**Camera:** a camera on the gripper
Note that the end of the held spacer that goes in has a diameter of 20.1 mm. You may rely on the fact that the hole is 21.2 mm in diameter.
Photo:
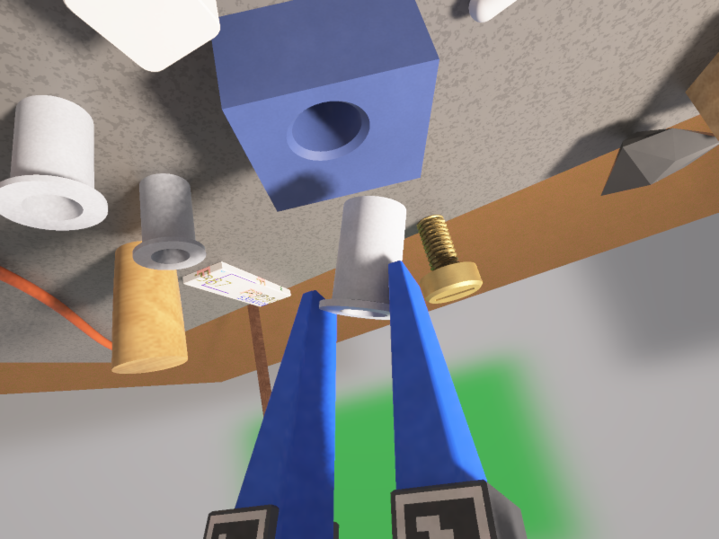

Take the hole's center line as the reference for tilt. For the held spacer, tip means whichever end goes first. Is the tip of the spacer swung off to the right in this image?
Yes.
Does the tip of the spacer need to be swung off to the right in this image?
No.
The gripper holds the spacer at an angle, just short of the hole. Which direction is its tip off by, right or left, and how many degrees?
Right, 21 degrees
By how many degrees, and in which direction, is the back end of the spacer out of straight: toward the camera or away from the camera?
5°, away from the camera
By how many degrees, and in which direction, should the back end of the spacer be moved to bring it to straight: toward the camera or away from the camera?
5°, toward the camera
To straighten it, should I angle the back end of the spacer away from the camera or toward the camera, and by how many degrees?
Toward the camera, 5 degrees
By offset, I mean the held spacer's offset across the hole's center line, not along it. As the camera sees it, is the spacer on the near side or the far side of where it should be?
the far side
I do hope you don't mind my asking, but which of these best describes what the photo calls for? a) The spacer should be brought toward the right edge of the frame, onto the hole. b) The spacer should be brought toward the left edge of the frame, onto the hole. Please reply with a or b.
b
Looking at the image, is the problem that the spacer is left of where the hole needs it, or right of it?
It's right of it.
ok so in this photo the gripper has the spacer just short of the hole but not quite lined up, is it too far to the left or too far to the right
too far to the right
